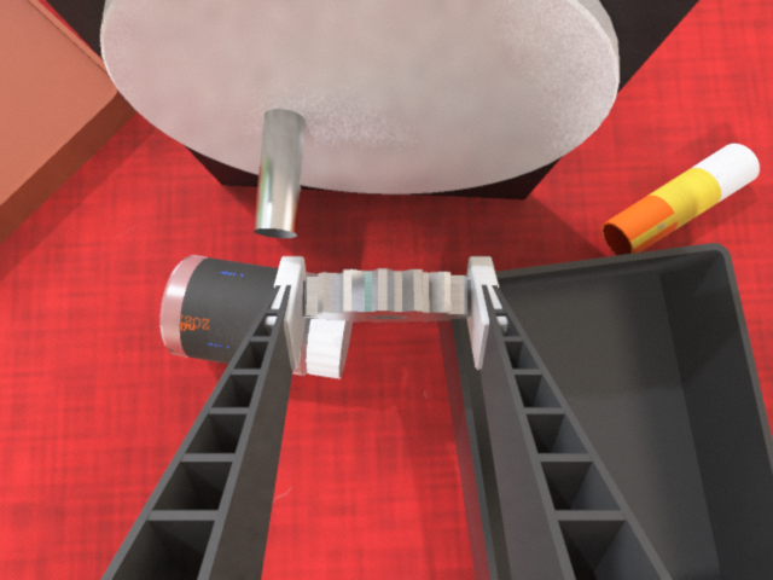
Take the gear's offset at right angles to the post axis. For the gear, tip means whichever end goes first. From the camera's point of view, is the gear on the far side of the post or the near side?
The far side
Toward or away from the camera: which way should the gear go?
Toward the camera
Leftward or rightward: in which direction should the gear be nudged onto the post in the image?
Leftward
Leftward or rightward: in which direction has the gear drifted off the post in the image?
Rightward
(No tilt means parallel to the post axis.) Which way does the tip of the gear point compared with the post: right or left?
Left
